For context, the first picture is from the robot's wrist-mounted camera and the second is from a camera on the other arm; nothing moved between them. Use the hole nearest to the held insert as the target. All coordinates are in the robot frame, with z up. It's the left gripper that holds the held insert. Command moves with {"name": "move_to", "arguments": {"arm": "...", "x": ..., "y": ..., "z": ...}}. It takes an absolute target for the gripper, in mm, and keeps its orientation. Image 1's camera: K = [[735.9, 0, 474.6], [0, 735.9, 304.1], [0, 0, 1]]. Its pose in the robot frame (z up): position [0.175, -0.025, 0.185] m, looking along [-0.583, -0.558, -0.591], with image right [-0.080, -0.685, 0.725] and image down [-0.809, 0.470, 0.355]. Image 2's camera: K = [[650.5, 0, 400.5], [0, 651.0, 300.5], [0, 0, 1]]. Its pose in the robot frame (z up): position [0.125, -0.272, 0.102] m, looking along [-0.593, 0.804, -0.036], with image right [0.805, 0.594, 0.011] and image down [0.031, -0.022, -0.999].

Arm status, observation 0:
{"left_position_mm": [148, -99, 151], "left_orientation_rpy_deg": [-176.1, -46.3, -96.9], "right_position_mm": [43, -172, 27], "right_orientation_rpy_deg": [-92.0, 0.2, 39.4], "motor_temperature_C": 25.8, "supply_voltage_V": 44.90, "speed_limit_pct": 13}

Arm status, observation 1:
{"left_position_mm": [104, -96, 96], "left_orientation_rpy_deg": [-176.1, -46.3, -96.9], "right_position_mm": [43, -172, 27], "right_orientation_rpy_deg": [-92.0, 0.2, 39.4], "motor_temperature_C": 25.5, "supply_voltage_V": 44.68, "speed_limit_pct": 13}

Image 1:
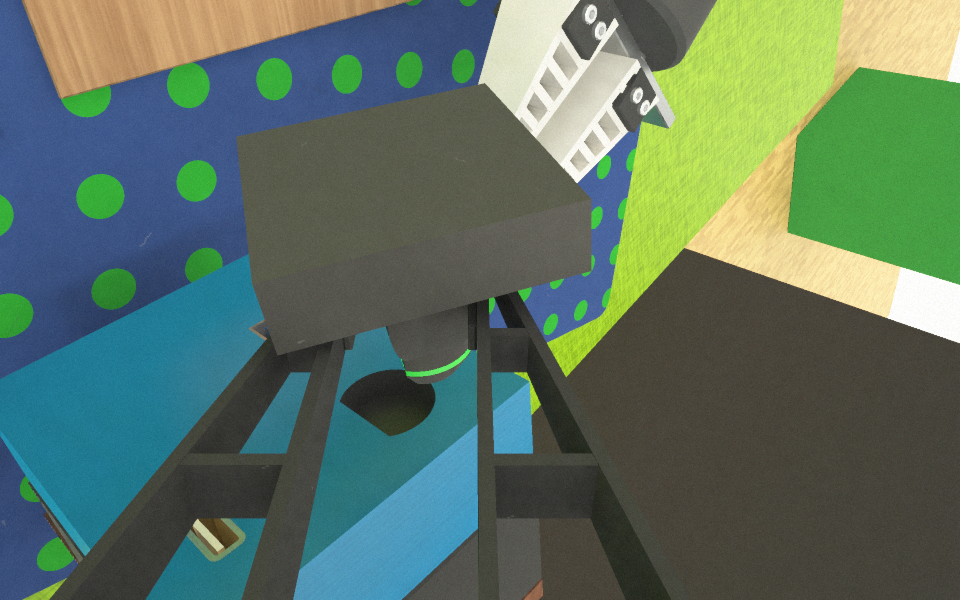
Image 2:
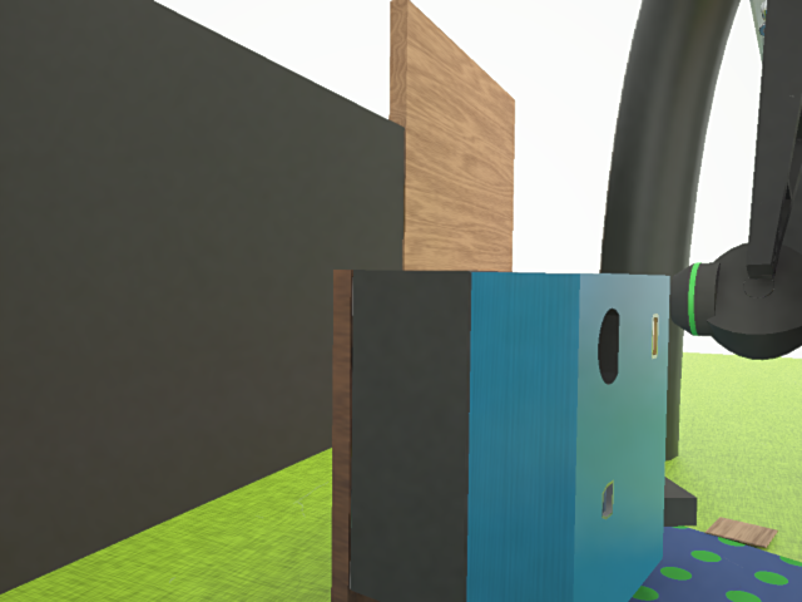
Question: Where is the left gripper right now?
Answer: [104, -96, 96]
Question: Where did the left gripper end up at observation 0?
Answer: [148, -99, 151]
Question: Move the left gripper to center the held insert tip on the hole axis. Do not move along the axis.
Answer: {"name": "move_to", "arguments": {"arm": "left", "x": 104, "y": -94, "z": 82}}
